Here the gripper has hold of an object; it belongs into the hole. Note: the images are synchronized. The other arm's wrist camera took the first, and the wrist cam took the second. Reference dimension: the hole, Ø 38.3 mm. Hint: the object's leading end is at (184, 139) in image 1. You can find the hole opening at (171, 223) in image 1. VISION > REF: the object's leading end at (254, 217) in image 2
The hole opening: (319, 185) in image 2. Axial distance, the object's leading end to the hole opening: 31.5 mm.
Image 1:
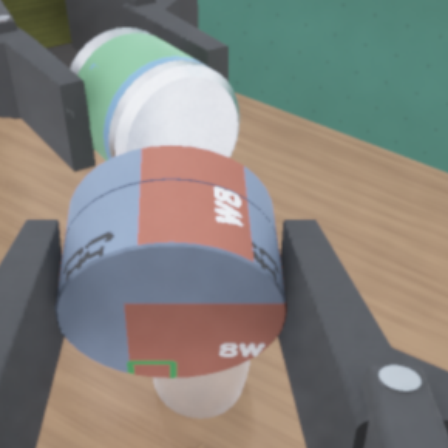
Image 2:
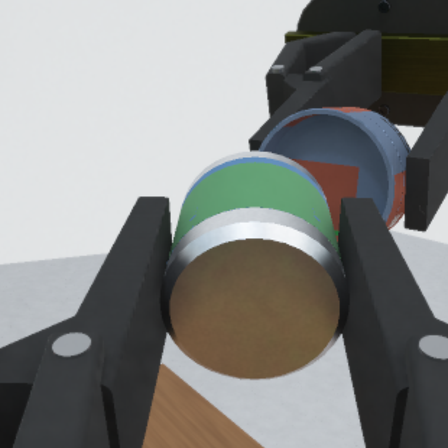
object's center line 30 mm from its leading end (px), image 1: (131, 98)
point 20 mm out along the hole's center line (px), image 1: (171, 158)
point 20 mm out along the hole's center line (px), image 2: (288, 195)
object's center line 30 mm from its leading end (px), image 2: (254, 287)
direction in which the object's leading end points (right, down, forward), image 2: [0.01, -0.47, 0.88]
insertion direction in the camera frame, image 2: [0.47, -0.20, 0.86]
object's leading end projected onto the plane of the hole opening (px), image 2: (307, 198)
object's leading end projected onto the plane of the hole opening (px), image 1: (186, 237)
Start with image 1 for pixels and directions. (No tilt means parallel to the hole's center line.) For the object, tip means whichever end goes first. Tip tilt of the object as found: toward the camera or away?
As found, the tip is tilted 15° toward the camera.
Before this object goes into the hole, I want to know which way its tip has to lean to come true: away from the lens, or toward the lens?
Away from the lens
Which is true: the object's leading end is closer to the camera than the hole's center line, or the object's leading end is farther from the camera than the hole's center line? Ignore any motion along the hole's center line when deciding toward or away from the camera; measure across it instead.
farther
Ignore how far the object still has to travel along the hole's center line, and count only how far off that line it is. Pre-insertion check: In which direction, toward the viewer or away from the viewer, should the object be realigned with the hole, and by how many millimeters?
Toward the viewer, 4 mm
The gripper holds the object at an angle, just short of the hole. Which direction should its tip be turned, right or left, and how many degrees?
Left, 28 degrees
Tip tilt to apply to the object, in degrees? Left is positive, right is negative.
+28°
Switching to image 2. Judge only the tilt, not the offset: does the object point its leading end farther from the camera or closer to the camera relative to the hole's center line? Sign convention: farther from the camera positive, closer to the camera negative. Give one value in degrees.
20
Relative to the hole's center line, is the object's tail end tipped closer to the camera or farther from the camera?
closer
